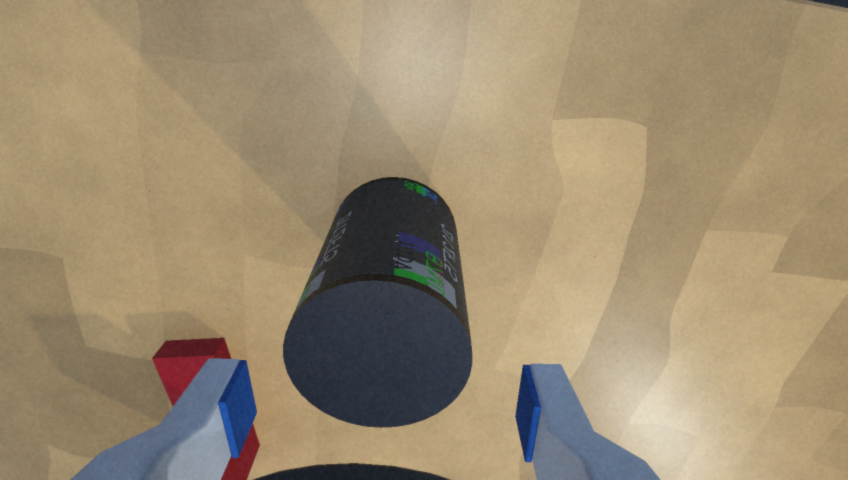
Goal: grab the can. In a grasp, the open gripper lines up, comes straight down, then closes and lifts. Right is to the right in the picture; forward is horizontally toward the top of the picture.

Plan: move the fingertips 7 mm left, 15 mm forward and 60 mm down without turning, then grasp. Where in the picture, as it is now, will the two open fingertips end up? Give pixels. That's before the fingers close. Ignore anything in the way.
(279, 242) and (476, 245)

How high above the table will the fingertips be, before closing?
91 mm

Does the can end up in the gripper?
No.

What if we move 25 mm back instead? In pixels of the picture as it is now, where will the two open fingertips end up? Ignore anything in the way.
(265, 445) and (511, 449)

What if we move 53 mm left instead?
(68, 385) and (333, 389)
